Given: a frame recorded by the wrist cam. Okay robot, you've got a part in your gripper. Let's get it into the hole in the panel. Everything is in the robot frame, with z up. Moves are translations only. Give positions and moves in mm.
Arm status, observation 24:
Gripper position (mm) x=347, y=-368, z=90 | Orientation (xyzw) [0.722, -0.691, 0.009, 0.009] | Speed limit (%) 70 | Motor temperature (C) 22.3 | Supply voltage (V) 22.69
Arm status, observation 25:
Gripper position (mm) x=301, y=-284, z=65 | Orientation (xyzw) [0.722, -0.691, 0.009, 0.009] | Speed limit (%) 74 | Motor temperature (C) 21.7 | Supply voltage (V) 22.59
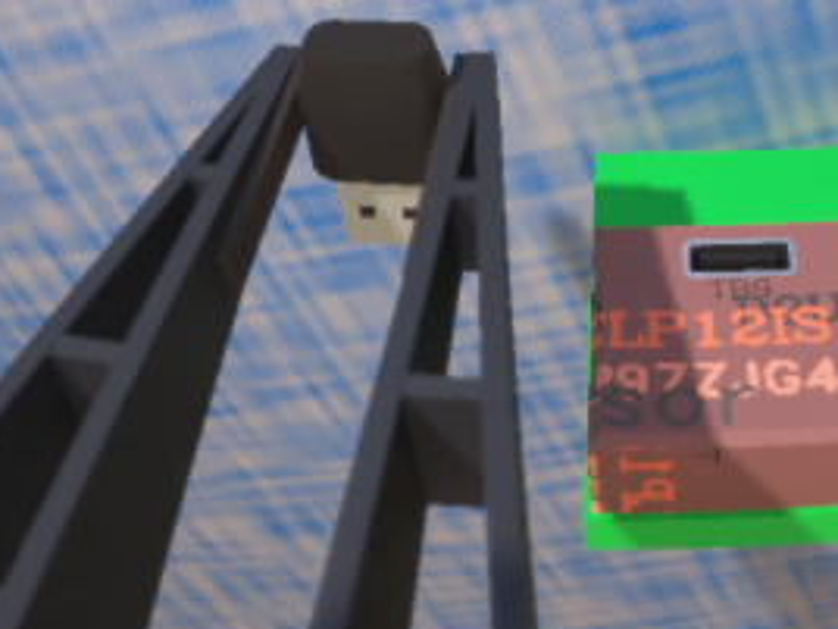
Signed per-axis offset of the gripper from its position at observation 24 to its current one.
x=-46, y=84, z=-25
